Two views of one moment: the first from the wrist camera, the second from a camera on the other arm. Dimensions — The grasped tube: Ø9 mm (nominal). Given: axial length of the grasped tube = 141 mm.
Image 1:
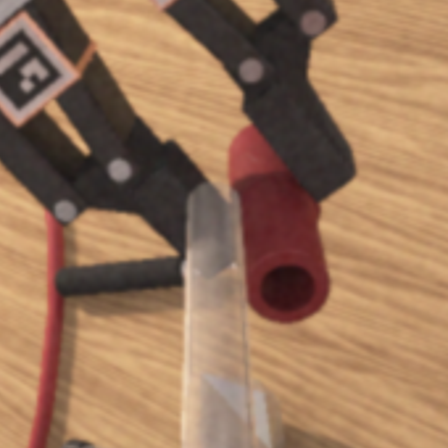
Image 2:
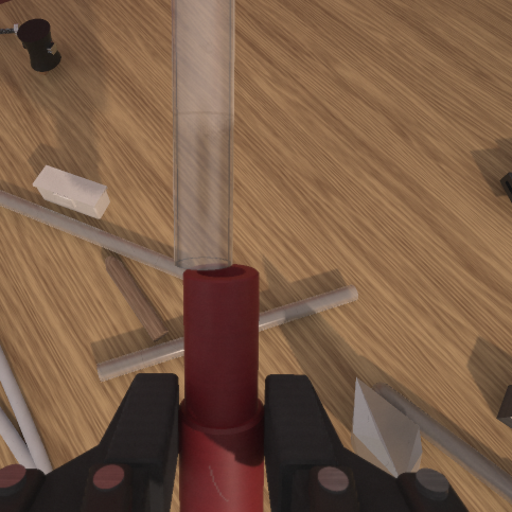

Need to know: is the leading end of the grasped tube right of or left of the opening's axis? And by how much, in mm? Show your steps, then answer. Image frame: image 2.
Tip at (203, 263), opening at (221, 271)
Gap along the axis ≈ 7.4 mm
Pushed straight in, it lands at (203, 309)
Its miss has a component of 17.0 px left
Scale that way ≈ 5.36 px/mm
Offset = 17.0 / 5.36 = 3.2 mm
Answer: left, 3.2 mm

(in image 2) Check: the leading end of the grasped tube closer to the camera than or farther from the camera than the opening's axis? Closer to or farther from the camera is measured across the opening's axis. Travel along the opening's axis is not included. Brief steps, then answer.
Image 2: tip at (203, 263), opening at (221, 271)
Image 1: tip at (214, 205), opening at (287, 288)
Let g be the gap along the axis, d the offset away from image 2's camera, and s the offset to the right in image 2
s ≈ -3.2 mm
In image 2 it looks 1.2 mm out along the axis: 0.97 g + 0.23 d = 1.2
In image 1 it looks -16.1 mm out along the axis: 0.53 g + 0.73 d + 0.44 s = -16.1
Solving: g = 7.3 mm, d = -25.4 mm
Answer: closer

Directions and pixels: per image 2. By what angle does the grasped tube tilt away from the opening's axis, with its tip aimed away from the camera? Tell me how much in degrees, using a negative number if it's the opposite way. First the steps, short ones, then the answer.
Tip at (203, 263)
30 mm back along its center line: (203, 60)
If it were straight, that would be at (202, 60)
The difference has a component of 0.3 px closer to the camera
At about 1.82 px/mm, that's 0.3 / 1.82 = 0.2 mm
Its rear end leans asin(0.2 / 30) = 0° that way
Answer: 0

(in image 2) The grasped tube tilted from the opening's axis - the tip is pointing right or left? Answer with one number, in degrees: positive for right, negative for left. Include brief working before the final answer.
Tip at (203, 263)
30 mm back along its center line: (203, 60)
If it were straight, that would be at (202, 60)
The difference has a component of 1.2 px right
At about 6.91 px/mm, that's 1.2 / 6.91 = 0.2 mm
Its rear end leans asin(0.2 / 30) = 0° that way
Answer: 0
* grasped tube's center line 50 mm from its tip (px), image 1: (217, 376)
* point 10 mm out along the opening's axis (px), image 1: (292, 317)
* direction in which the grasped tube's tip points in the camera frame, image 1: [-0.01, -0.48, 0.88]
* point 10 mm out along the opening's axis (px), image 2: (221, 225)
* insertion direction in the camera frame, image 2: [0.00, 0.99, 0.13]
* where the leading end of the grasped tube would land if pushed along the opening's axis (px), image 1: (213, 186)

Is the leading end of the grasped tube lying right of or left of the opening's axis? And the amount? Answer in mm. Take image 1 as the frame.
left, 11.7 mm

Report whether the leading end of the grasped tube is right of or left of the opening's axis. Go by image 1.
left
